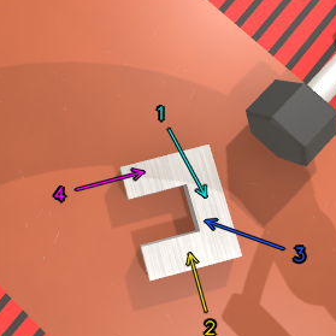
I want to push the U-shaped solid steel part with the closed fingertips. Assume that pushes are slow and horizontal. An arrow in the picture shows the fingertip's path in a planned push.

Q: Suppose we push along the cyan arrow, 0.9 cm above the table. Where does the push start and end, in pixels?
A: From [168, 129] to [205, 196]

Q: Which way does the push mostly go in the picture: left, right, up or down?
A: down

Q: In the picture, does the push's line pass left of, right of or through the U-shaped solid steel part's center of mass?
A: Right of it

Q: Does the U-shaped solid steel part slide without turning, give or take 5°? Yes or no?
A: No
